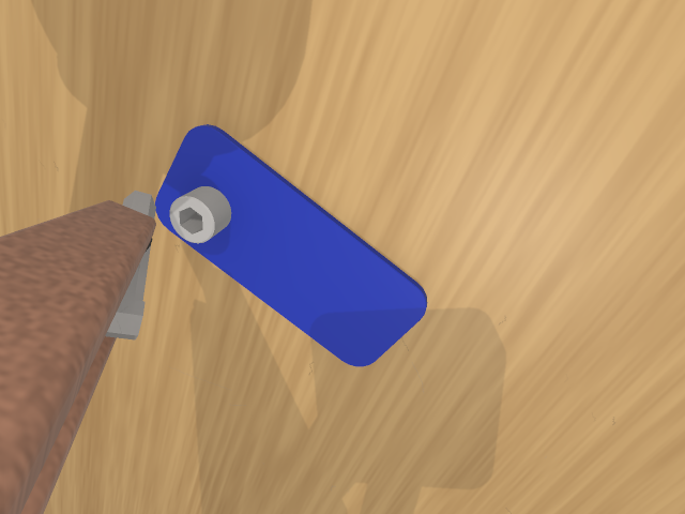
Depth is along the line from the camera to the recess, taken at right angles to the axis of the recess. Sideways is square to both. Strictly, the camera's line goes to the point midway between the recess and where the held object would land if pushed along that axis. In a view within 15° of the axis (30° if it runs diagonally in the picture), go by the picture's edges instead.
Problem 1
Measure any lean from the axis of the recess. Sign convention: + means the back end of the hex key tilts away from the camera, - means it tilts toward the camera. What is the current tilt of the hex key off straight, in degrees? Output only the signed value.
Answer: -20
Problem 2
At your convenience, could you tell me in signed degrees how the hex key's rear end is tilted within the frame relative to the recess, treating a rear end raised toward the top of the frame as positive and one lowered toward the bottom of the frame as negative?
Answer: -25°
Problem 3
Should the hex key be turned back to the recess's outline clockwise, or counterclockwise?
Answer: clockwise
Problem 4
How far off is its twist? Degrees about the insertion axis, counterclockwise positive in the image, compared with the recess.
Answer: +8
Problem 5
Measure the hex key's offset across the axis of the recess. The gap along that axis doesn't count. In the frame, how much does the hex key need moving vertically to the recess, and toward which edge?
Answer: 9 mm, toward the bottom edge
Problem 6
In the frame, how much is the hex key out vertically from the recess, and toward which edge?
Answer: 9 mm, toward the top edge
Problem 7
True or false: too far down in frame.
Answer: False
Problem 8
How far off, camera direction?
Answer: 2 mm too far from the camera.
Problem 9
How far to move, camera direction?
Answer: 2 mm toward the camera.
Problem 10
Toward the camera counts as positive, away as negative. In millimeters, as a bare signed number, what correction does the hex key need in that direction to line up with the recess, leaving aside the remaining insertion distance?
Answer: 2
